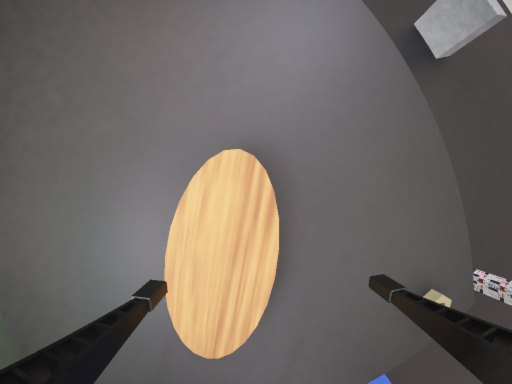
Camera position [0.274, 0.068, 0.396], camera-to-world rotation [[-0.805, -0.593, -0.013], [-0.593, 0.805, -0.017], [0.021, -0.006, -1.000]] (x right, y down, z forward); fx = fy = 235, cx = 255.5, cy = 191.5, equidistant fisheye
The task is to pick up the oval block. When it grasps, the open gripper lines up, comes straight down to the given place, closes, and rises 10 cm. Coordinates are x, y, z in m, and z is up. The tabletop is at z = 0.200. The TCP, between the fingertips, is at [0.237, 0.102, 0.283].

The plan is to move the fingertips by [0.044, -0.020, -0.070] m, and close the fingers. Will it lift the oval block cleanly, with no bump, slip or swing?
Yes.
